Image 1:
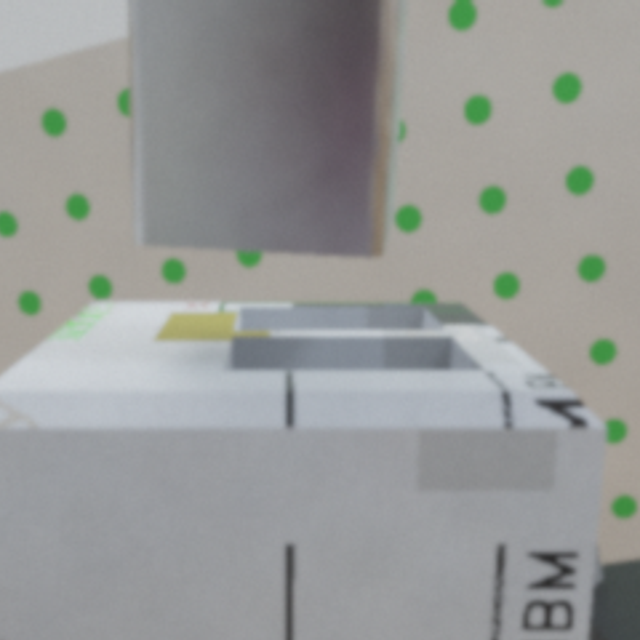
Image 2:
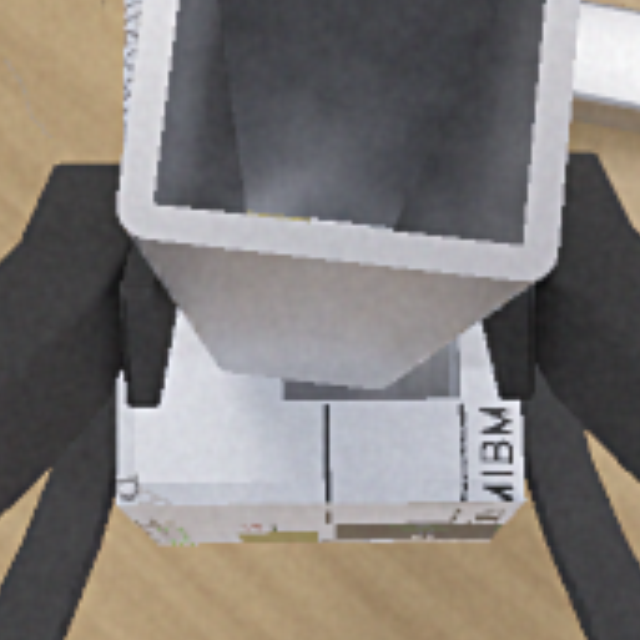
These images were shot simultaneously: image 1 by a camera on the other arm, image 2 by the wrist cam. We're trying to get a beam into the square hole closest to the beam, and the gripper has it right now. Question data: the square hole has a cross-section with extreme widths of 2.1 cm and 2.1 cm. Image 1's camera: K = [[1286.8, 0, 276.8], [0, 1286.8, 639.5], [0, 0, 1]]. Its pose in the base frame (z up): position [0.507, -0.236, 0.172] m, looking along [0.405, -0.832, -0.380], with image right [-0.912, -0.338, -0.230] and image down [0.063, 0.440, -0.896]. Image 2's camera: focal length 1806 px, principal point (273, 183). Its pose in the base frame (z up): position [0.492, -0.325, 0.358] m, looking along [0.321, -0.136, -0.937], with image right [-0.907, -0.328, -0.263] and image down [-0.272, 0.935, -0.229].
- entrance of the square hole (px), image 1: (347, 351)
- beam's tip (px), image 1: (271, 228)
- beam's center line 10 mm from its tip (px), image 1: (274, 101)
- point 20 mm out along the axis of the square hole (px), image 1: (352, 104)
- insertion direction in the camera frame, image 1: [0.00, 0.94, 0.35]
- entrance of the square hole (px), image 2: (369, 312)
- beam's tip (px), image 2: (311, 293)
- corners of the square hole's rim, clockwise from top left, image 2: (280, 228), (454, 225), (461, 399), (281, 401)
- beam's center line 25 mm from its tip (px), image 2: (316, 269)
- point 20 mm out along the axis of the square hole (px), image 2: (372, 273)
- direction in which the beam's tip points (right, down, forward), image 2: [0.00, 0.15, 0.99]
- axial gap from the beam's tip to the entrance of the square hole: 10 mm
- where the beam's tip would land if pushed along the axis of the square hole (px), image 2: (312, 312)
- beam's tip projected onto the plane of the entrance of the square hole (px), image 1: (271, 351)
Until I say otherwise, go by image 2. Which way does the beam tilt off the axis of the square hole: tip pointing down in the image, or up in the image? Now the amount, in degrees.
up, 7 degrees
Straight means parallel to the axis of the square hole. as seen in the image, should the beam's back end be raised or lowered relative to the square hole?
it should be raised.
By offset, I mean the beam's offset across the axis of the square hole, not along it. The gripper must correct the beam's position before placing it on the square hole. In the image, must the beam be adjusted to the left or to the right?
To the right
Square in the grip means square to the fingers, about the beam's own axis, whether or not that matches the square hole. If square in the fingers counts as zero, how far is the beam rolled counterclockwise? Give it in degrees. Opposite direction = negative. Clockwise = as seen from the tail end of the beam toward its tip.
-8
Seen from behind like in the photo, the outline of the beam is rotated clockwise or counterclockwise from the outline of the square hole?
clockwise
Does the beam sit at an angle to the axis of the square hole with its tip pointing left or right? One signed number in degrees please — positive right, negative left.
-2
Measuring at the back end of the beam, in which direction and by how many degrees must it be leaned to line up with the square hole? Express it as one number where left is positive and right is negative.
+2°
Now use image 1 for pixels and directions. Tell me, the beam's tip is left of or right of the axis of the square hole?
left
